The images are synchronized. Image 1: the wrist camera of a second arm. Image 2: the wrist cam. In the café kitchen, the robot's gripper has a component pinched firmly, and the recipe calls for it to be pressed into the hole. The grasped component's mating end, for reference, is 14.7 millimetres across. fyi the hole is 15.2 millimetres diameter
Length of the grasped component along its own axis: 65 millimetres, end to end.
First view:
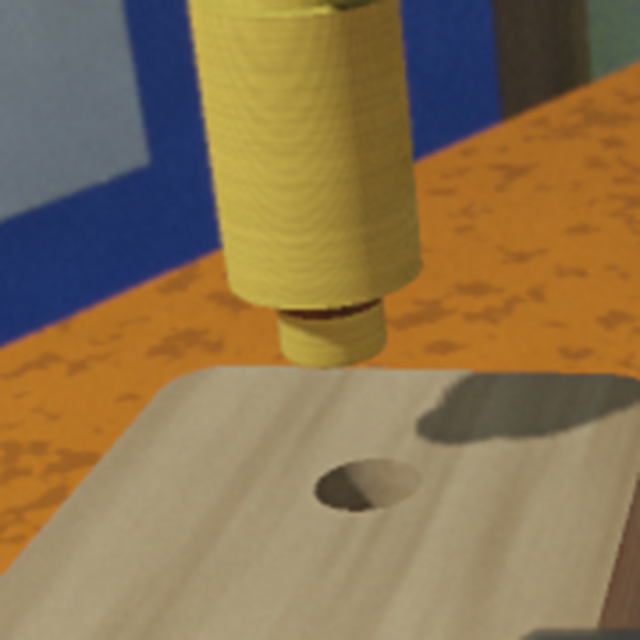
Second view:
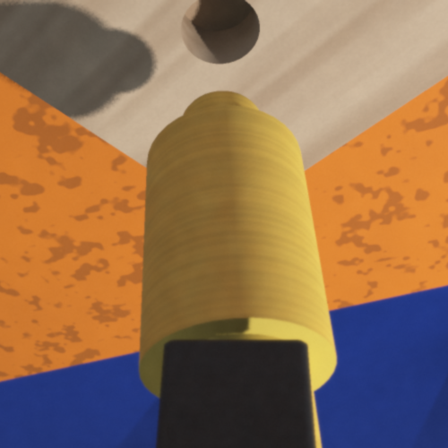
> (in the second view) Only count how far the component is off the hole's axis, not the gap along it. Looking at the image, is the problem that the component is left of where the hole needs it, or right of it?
It's left of it.

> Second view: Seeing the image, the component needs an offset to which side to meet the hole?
The right

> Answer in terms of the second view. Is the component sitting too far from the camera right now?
Yes

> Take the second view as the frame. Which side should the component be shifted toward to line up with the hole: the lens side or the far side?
the lens side
